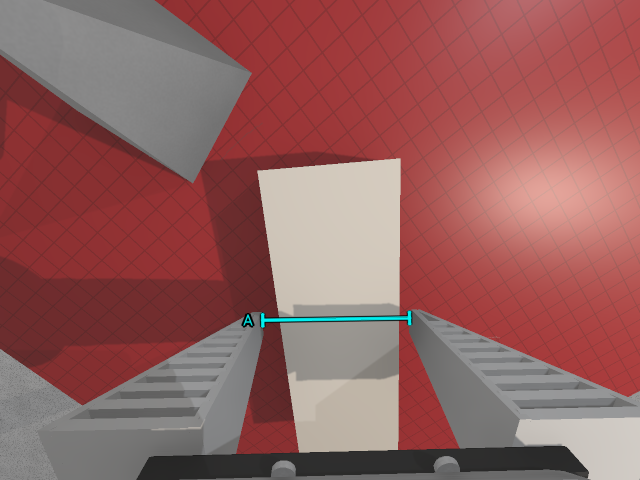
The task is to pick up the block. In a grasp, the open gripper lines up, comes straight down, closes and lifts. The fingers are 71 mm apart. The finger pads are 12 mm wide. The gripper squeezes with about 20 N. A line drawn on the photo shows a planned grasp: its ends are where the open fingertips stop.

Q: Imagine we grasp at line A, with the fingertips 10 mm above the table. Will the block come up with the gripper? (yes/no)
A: yes
